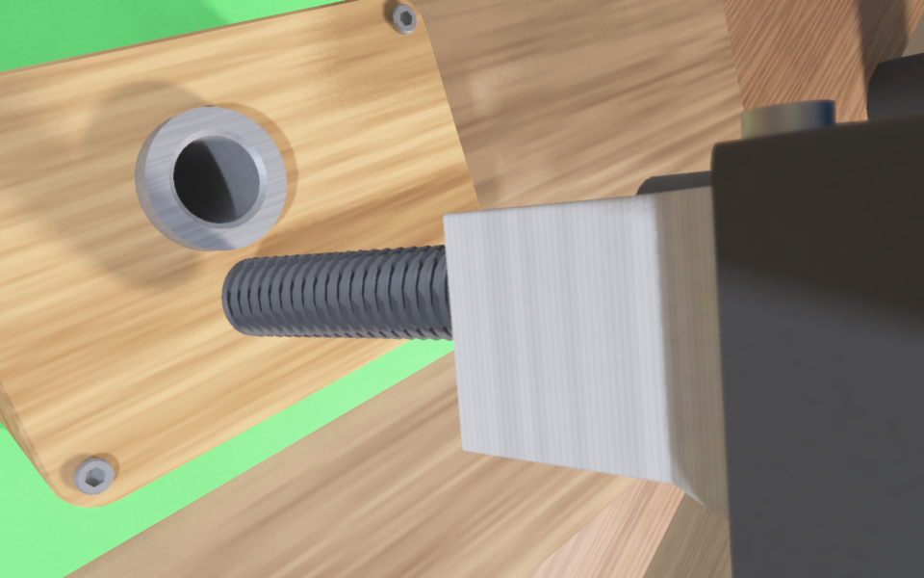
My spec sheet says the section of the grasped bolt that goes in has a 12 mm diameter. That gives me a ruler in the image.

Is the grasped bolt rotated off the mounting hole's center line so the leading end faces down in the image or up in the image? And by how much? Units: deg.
0°

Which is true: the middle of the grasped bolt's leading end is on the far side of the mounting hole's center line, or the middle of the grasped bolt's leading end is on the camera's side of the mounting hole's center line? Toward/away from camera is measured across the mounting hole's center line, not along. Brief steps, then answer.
Leading end at x=251, y=296, mounting hole at x=220, y=179
Gap along the axis ≈ 4.1 mm
Pushed straight in, it lands at x=241, y=296
Its miss has a component of 8.3 px away from the camera
Scale that way ≈ 6.47 px/mm
Offset = 8.3 / 6.47 = 1.3 mm
Answer: far side

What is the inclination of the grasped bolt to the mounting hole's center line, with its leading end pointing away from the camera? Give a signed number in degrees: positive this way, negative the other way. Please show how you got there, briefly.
If it were straight, the grasped bolt would be seen about 22° from end-on
It's seen about 41° from end-on
Its tail end leans 41 - 22 = 19° away from the camera, so its leading end points towards the camera
Answer: -19

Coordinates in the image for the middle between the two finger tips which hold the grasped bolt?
x=548, y=305

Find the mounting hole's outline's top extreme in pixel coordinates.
x=215, y=134

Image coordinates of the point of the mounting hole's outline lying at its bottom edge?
x=224, y=223

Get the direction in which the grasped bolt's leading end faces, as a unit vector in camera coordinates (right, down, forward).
[-0.84, 0.02, 0.55]

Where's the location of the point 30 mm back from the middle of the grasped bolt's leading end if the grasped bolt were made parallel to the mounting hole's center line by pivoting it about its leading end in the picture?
x=351, y=305
